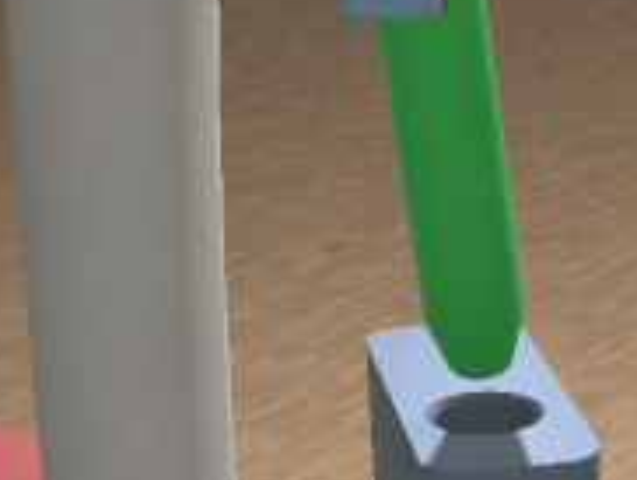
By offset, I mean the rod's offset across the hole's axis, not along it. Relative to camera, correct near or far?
Near
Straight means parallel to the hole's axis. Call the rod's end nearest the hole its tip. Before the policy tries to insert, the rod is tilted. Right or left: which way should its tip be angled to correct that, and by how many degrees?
Left, 4.8 degrees
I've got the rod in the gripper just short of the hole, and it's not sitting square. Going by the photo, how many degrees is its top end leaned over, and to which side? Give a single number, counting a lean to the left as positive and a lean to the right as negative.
4.8°
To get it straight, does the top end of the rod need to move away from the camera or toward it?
Away
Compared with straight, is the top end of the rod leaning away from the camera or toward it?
Toward
